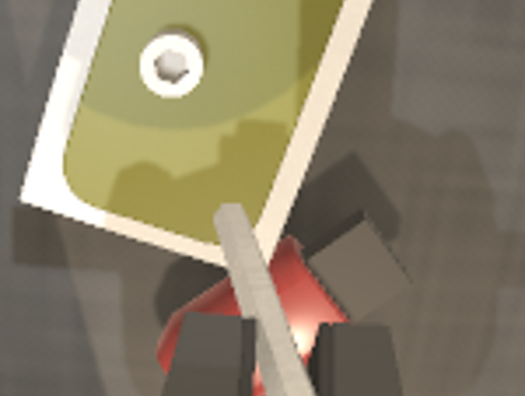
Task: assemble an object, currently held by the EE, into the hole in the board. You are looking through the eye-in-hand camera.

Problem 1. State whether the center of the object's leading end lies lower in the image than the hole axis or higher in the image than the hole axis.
Lower
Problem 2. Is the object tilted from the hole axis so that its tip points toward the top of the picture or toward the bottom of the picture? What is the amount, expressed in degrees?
Up, 8 deg
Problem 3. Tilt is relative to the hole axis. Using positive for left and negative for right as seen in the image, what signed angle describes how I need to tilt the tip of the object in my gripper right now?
-8°
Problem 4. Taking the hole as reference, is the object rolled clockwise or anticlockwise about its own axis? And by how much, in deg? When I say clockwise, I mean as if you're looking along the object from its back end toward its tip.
Anticlockwise, 16 deg
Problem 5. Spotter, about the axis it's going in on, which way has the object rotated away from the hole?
Counterclockwise
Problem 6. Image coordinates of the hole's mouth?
[171, 66]
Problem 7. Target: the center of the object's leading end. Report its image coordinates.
[230, 216]
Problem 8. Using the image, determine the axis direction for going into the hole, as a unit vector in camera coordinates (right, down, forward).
[-0.04, -0.27, 0.96]
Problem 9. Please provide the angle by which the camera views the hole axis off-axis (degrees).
11 deg
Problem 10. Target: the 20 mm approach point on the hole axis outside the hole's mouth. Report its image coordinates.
[164, 96]
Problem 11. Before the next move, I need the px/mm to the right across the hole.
6.8
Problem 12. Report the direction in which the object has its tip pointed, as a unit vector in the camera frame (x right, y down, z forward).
[-0.17, -0.40, 0.90]
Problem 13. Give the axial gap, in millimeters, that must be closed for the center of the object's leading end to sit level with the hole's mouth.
Hard to tell from nearly end-on: roughly 13 to 26 mm. A look from the side would settle it.
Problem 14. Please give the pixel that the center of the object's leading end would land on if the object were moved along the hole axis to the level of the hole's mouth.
[226, 170]
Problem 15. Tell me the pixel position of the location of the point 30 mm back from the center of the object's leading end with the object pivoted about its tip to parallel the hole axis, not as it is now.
[240, 331]
